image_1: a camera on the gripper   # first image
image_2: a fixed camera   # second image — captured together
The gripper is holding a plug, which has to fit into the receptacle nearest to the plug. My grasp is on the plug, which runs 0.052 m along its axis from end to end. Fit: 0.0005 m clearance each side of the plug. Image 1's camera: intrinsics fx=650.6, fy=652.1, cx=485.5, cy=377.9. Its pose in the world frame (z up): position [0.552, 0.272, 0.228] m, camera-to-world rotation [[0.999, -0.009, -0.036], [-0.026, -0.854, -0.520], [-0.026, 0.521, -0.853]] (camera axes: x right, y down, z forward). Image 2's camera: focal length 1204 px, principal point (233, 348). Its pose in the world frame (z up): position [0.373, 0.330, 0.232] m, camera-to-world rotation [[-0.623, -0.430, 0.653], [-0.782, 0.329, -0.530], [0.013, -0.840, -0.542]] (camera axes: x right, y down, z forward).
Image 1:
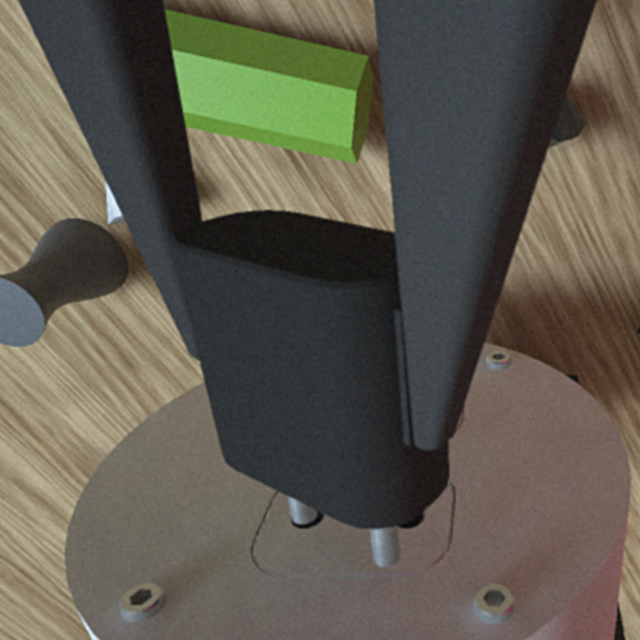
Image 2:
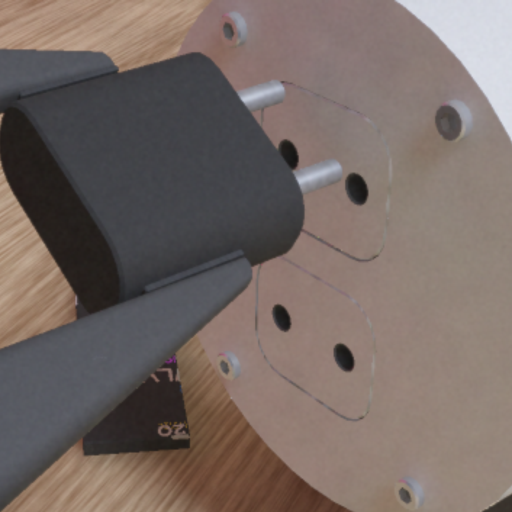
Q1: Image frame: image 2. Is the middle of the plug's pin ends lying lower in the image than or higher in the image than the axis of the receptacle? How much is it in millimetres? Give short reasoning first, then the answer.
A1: Tip at (307, 129), receptacle at (321, 171)
Gap along the axis ≈ 4.1 mm
Pushed straight in, it lands at (324, 124)
Its miss has a component of 43.8 px toward the top of the picture
Scale that way ≈ 5.46 px/mm
Offset = 43.8 / 5.46 = 8.0 mm
Answer: Higher, 8.0 mm
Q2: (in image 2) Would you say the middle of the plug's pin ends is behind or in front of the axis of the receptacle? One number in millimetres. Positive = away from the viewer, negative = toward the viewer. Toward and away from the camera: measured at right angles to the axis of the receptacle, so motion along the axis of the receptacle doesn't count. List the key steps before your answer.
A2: Image 2: tip at (307, 129), receptacle at (321, 171)
Image 1: tip at (344, 537), receptacle at (357, 517)
Let g be the gap along the axis, d the offset away from image 2's camera, and s the offset downward in image 2
s ≈ -8.0 mm
In image 2 it looks 0.1 mm out along the axis: 0.78 g + 0.63 d + 0.01 s = 0.1
In image 1 it looks -2.8 mm across the axis (right is positive): 0.97 d - 0.23 s = -2.8
Solving: g = 4.1 mm, d = -4.8 mm
Answer: -4.8
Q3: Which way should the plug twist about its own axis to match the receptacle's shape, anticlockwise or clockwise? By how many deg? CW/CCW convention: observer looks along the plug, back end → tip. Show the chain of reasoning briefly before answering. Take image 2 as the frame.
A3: Across its tip, its midline runs from (273, 82) to (342, 178)
Matched to the receptacle, that would run from (267, 110) to (350, 151)
So it's rolled about 31° clockwise
Answer: Anticlockwise, 31°
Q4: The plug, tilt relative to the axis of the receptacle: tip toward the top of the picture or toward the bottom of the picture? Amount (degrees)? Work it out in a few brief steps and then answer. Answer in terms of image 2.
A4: Tip at (307, 129)
50 mm back along its center line: (68, 209)
If it were straight, that would be at (71, 203)
The difference has a component of 5.2 px toward the bottom of the picture
At about 6.34 px/mm, that's 5.2 / 6.34 = 0.8 mm
Its back end leans asin(0.8 / 50) = 1° that way, so its tip points toward the top of the picture
Answer: Up, 1°
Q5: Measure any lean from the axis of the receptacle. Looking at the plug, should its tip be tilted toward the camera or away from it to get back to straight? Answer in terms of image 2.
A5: away
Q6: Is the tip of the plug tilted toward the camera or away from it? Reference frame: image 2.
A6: toward
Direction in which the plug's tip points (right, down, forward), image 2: [0.80, -0.35, 0.49]
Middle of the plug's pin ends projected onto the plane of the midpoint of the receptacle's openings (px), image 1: (347, 554)
